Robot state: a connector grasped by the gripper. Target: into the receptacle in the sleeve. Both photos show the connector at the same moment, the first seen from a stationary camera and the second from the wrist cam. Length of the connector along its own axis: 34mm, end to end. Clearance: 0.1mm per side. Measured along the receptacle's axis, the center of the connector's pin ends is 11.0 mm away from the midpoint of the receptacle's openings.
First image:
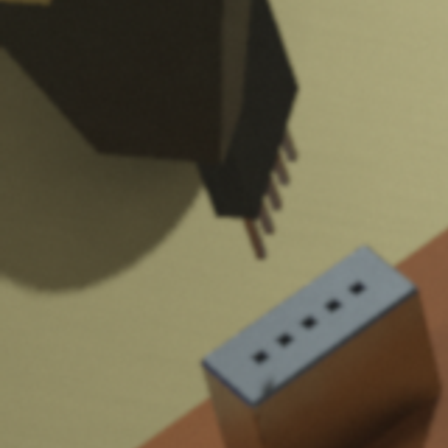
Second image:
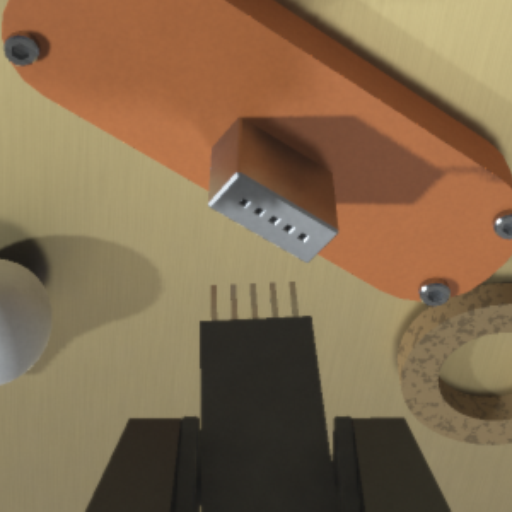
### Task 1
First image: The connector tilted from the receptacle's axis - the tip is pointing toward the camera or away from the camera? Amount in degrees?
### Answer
Away, 2°

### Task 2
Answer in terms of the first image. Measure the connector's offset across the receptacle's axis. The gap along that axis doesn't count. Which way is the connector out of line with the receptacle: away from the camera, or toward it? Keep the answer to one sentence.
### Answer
It is out of line away from the camera.

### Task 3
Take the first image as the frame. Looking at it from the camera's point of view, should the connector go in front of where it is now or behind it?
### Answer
front

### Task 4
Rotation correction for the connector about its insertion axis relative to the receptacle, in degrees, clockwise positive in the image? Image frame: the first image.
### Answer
+37
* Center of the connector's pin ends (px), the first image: (277, 207)
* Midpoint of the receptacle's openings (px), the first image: (309, 322)
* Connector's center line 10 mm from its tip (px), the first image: (250, 130)
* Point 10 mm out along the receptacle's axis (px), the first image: (288, 243)
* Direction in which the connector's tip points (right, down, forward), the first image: [0.07, 0.63, 0.77]
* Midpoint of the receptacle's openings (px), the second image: (273, 220)
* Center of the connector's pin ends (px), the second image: (252, 285)
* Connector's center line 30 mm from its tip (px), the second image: (268, 500)
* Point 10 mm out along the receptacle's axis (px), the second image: (275, 271)
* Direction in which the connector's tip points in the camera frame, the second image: [-0.04, -0.51, 0.86]
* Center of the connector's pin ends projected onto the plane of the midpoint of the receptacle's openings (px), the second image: (253, 228)
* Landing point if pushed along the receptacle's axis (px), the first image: (300, 294)
